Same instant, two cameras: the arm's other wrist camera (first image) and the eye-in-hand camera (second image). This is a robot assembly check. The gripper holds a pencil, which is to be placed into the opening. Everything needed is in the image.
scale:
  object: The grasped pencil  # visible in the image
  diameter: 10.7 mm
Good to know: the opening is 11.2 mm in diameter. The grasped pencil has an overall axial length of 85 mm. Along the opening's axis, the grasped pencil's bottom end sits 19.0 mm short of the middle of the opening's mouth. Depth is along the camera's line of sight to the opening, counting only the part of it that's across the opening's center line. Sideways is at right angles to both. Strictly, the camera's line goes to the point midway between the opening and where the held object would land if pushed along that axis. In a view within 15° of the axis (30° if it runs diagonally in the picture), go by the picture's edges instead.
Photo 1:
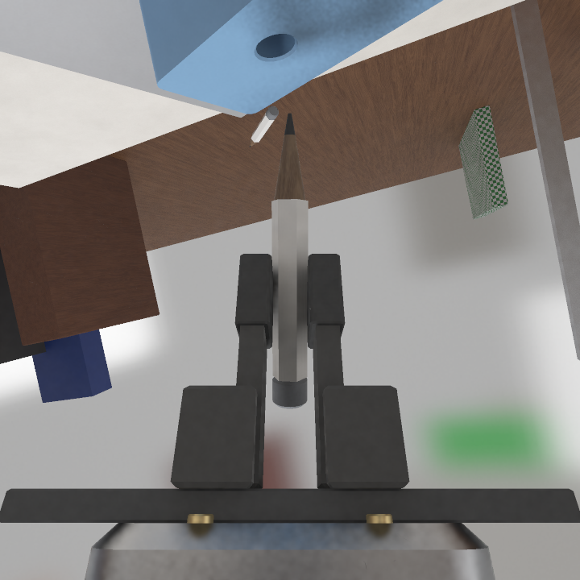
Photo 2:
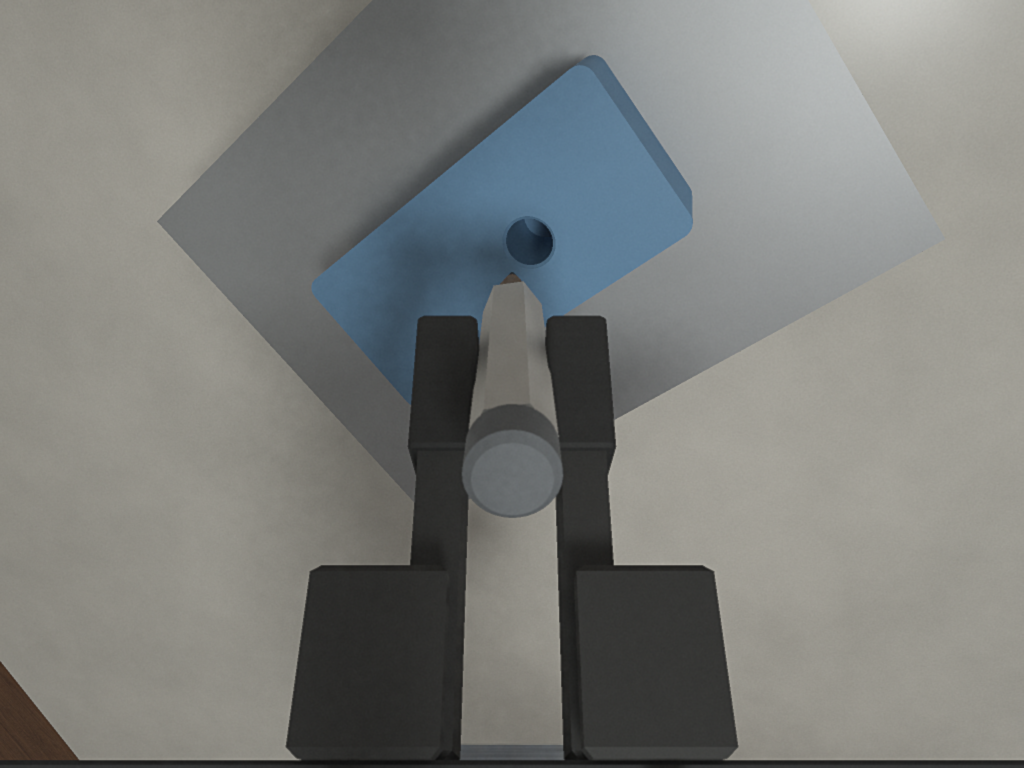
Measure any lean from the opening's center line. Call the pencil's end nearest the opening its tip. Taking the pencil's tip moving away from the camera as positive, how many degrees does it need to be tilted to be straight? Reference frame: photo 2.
-10.7°

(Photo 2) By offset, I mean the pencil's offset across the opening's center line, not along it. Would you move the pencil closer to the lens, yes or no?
Yes

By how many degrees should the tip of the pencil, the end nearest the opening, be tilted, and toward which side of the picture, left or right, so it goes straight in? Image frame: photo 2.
7.4° to the right

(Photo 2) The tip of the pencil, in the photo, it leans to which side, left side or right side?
left
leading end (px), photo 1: (289, 113)
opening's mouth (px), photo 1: (276, 48)
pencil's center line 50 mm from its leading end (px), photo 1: (289, 289)
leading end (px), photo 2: (512, 274)
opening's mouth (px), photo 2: (528, 243)
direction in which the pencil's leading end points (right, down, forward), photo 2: [0.00, -0.39, 0.92]
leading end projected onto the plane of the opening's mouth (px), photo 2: (528, 246)
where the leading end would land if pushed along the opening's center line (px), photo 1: (275, 46)

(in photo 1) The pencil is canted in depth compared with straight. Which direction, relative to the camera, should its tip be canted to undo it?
Away from the camera

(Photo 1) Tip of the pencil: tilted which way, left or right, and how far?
12.2° to the right

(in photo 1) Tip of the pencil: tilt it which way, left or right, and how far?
12.2° to the left
